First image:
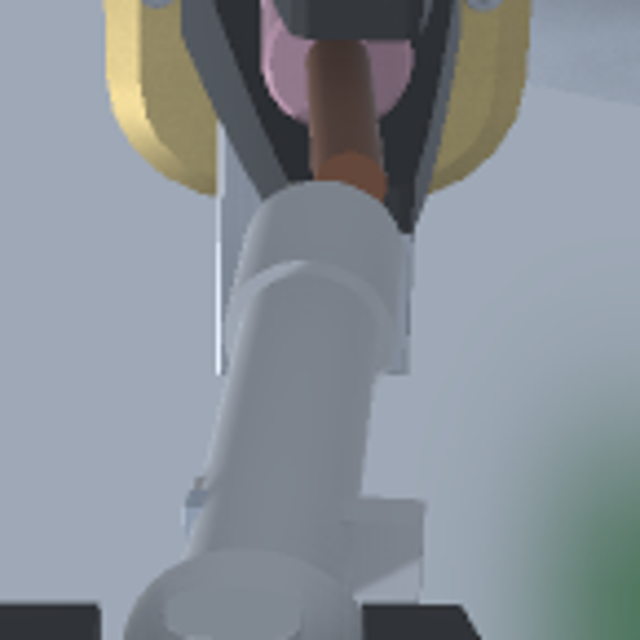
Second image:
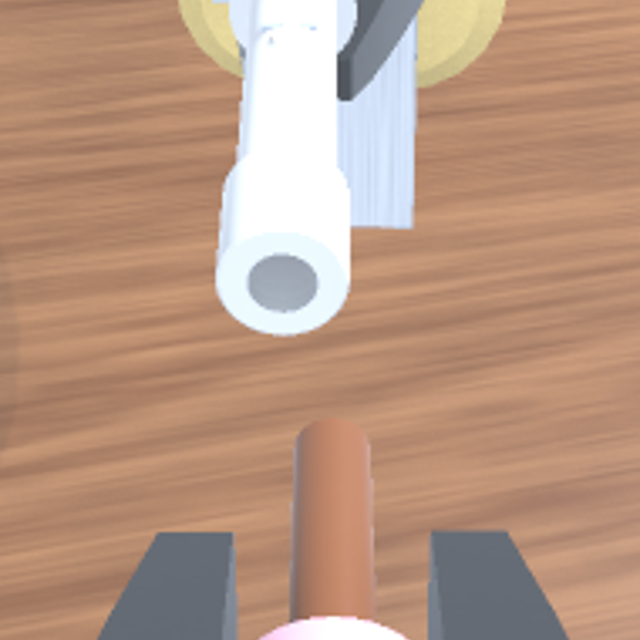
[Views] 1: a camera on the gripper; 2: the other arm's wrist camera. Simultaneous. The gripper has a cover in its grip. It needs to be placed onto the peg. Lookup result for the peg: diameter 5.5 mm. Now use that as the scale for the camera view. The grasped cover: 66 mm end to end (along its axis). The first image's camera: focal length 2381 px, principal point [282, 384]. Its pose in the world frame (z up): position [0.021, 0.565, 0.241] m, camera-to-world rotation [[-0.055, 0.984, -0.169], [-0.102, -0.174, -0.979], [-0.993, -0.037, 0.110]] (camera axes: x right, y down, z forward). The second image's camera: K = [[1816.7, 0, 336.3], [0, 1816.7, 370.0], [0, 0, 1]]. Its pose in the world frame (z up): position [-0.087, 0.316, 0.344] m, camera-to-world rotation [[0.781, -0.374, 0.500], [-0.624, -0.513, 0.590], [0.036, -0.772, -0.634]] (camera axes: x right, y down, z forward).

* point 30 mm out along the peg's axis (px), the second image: [331, 253]
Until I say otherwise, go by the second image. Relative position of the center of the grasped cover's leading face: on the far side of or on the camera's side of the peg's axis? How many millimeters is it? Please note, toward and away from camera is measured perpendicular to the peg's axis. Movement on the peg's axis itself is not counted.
3 mm to the camera's side
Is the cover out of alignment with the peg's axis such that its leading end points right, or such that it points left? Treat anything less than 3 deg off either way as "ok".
ok
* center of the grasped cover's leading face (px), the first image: [324, 252]
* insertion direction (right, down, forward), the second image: [0.00, 0.53, -0.85]
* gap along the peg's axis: 20 mm
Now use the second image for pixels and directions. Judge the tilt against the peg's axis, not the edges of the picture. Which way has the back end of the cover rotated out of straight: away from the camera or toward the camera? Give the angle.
Toward the camera, 6°
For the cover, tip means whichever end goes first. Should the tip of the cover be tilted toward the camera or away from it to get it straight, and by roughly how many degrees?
Toward the camera, 6°
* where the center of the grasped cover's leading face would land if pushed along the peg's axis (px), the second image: [276, 419]
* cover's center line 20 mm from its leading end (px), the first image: [298, 394]
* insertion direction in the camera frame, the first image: [-0.02, -0.48, 0.88]
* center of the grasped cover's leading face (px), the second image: [282, 283]
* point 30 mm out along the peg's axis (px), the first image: [368, 375]
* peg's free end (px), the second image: [331, 450]
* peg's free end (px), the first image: [349, 186]
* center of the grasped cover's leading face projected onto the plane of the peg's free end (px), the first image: [316, 138]
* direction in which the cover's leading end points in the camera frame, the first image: [0.09, -0.48, 0.87]
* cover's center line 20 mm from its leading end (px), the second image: [287, 154]
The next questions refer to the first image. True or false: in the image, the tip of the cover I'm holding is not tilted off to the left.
True
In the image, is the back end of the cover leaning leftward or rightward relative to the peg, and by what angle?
Leftward, 6°
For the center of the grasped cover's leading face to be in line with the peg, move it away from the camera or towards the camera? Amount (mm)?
4 mm away
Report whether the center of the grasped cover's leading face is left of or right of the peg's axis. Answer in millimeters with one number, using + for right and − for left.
-2
